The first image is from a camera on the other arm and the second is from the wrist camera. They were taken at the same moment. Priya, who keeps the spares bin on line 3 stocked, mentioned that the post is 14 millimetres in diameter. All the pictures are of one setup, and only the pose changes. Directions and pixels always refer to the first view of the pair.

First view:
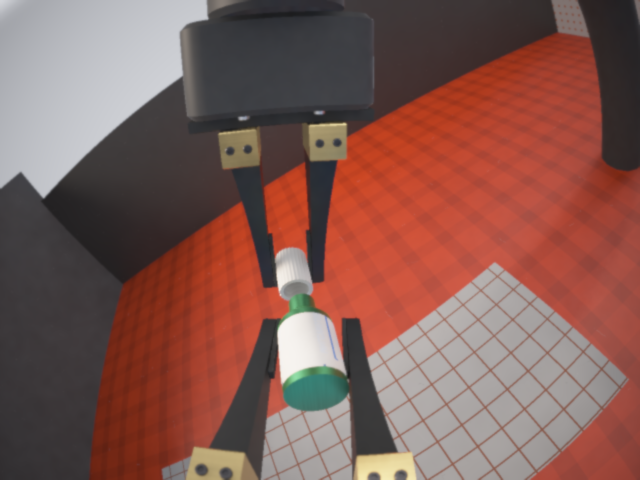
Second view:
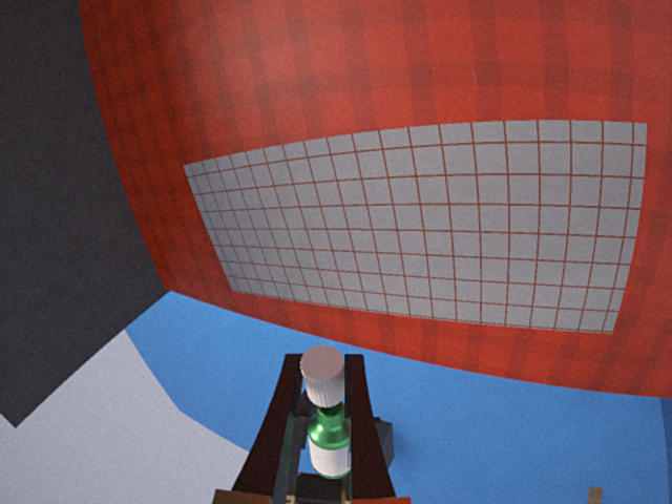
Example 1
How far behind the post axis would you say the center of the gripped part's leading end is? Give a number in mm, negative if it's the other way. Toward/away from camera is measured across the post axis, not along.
0.6

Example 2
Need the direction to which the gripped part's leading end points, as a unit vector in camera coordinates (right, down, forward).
[0.19, 0.65, -0.74]

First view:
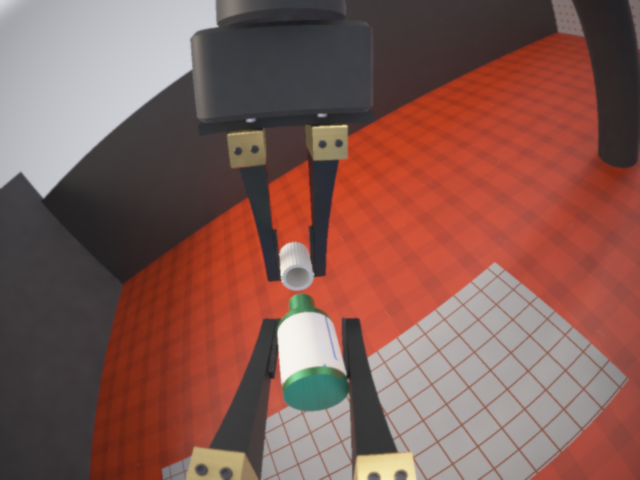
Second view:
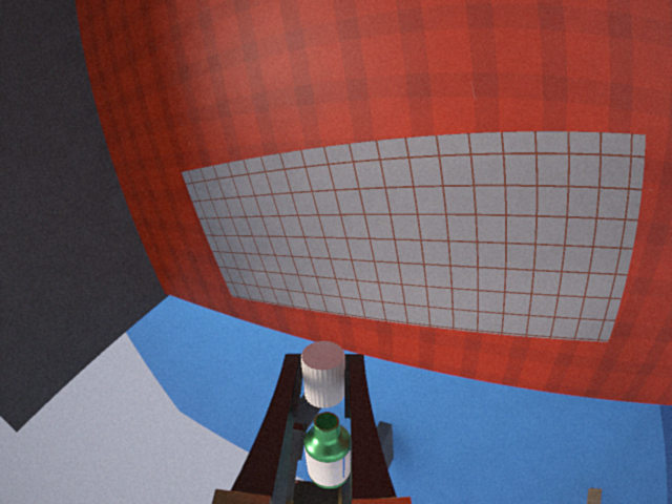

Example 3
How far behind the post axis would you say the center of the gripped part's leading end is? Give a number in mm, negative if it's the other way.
0.0

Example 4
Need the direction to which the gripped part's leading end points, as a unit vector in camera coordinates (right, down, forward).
[0.14, 0.48, -0.86]

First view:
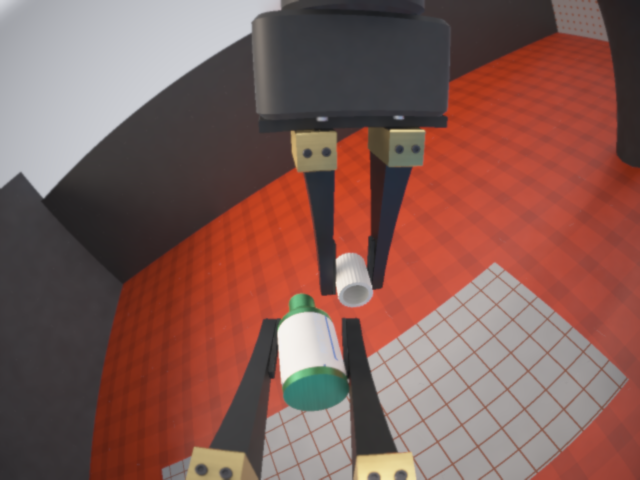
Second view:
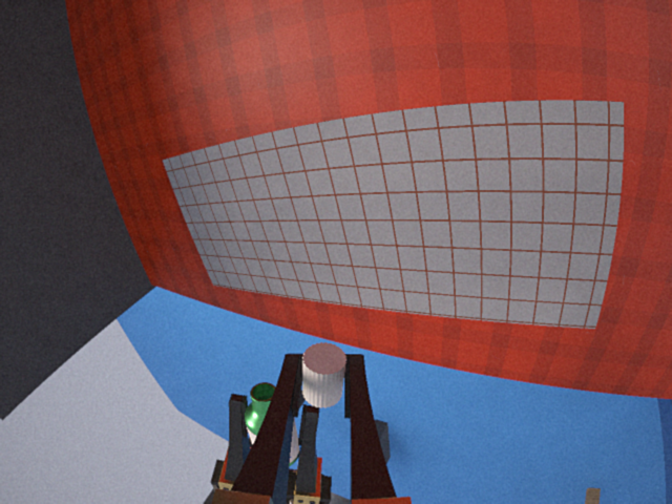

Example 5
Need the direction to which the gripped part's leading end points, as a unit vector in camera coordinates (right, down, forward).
[0.07, 0.56, -0.83]
